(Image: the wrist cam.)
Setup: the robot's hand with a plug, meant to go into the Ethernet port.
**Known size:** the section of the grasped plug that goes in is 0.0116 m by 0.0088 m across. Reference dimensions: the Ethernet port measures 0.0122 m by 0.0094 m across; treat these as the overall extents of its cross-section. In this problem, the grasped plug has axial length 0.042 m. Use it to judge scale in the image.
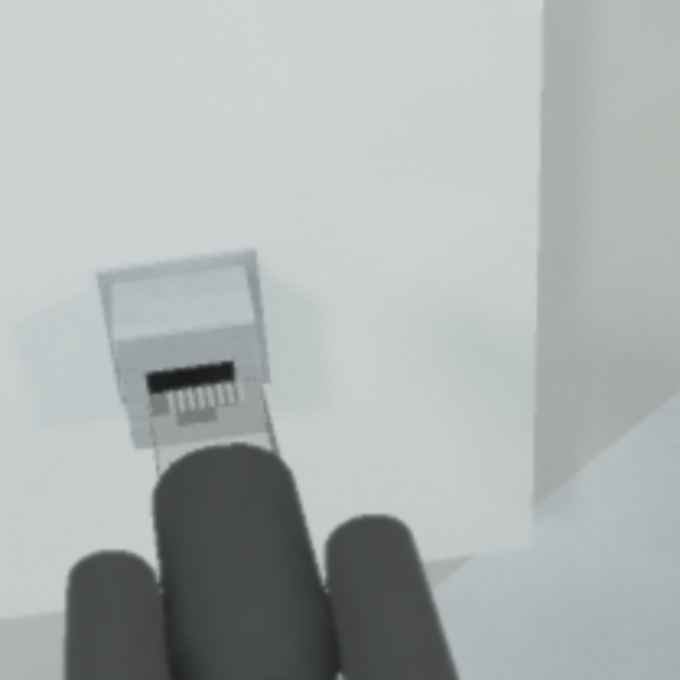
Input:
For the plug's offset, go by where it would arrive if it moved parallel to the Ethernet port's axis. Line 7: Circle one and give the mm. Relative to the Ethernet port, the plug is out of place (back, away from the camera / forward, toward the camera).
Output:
Forward, toward the camera, 20 mm
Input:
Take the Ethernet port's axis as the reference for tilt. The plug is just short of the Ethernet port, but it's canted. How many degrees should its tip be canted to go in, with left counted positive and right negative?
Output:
-2°
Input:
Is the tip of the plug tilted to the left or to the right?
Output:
The tip is tilted to the left.
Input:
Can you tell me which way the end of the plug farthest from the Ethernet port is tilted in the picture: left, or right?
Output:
Right
